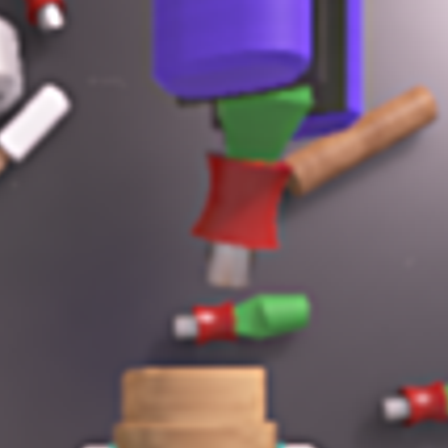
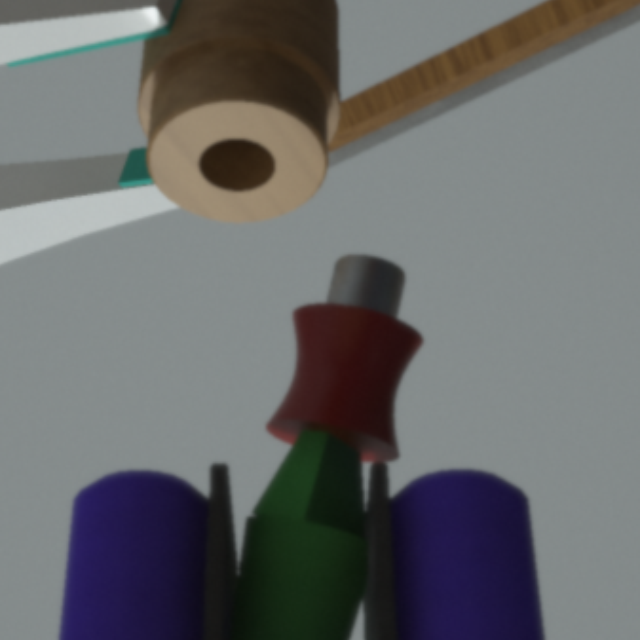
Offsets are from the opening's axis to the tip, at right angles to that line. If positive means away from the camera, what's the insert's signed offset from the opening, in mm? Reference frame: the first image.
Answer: +13.5 mm
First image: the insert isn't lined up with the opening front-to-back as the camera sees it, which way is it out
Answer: back, away from the camera
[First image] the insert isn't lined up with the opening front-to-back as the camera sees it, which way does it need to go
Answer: forward, toward the camera
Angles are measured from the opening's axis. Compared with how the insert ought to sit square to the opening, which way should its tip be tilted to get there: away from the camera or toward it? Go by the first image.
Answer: Toward it
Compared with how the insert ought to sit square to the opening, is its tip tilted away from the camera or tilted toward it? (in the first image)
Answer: Away from the camera
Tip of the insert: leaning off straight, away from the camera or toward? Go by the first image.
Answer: Away
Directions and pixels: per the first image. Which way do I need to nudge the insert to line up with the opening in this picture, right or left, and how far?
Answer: Left, 4.7 mm
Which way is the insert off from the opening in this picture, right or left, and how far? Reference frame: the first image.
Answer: Right, 4.7 mm
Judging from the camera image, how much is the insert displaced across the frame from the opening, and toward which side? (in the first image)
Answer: 4.7 mm toward the right
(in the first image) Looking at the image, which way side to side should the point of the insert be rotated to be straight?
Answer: Right
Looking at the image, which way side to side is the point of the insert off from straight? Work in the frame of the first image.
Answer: Left
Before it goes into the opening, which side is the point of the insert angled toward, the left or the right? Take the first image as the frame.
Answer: It's angled toward the left.
